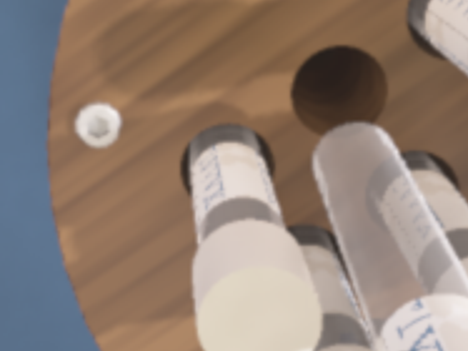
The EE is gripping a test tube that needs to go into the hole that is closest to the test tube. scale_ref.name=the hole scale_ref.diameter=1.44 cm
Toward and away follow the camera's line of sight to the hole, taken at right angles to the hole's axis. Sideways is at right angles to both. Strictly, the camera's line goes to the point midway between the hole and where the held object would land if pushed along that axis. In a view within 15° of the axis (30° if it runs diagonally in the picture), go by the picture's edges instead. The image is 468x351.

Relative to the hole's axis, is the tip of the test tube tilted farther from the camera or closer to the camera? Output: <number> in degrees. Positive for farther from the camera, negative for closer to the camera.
-5

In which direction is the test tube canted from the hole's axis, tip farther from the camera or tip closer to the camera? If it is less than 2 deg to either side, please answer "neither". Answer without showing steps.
closer

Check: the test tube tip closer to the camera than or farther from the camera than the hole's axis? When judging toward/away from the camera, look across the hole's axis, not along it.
farther

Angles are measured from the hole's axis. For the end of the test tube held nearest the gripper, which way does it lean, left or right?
left

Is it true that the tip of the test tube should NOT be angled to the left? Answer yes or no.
no

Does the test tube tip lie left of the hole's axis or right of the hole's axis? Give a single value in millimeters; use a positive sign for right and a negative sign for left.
-3.1

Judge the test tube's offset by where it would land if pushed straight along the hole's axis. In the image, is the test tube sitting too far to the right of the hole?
No

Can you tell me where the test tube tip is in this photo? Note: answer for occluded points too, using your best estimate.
(353, 157)

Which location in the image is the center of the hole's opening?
(339, 92)

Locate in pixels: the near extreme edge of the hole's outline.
(315, 52)

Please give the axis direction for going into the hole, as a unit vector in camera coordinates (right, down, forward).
[-0.01, -0.27, 0.96]

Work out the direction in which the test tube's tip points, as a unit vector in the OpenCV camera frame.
[-0.01, -0.36, 0.93]

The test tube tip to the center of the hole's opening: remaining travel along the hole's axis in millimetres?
16.0 mm

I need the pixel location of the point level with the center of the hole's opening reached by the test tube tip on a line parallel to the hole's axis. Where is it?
(331, 119)
